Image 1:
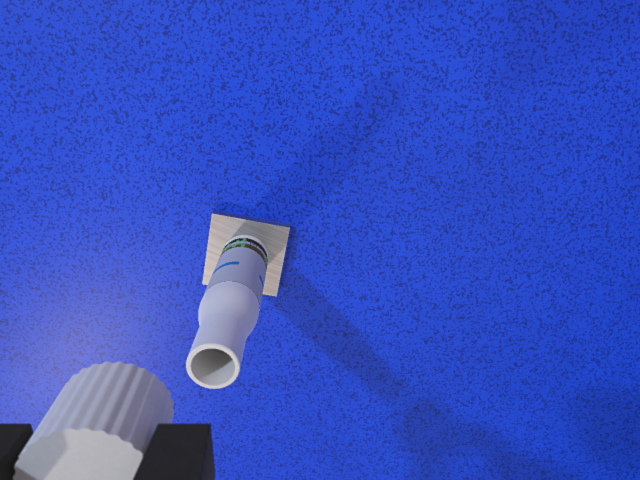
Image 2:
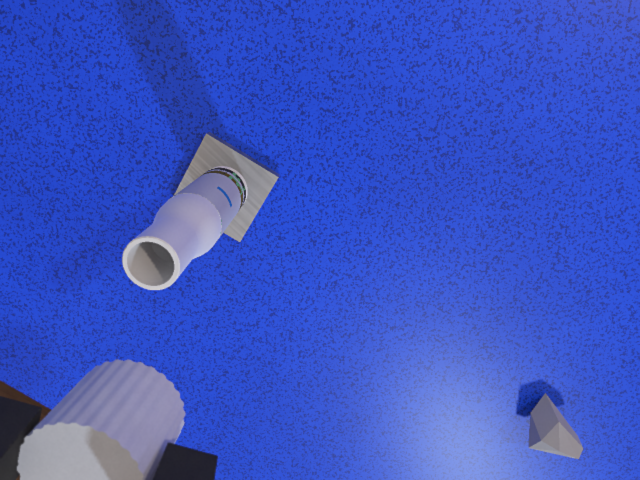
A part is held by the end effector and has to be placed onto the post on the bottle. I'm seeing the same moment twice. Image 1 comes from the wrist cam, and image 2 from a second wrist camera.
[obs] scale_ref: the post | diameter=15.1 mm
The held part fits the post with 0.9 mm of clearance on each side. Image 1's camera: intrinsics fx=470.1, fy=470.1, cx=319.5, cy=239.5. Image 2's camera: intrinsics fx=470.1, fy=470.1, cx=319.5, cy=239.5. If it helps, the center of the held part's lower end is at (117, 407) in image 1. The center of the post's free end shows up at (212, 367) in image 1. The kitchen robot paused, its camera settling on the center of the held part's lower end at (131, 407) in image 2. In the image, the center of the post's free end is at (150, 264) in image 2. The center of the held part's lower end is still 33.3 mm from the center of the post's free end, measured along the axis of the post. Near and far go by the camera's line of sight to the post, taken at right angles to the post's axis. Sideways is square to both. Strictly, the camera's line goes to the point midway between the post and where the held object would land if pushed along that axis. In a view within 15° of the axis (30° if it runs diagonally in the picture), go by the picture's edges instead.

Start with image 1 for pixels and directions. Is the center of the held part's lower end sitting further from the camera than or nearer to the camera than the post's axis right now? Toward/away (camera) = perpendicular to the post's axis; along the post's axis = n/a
Nearer
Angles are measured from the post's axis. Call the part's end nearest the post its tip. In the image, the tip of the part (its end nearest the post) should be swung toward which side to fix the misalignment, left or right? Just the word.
right
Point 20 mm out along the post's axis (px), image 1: (198, 416)
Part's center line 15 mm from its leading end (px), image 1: (91, 466)
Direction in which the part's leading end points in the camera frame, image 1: [-0.10, -0.34, 0.93]
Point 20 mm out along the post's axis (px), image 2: (116, 299)
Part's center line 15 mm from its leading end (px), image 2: (91, 463)
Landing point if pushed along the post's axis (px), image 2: (182, 324)
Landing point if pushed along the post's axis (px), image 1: (163, 323)
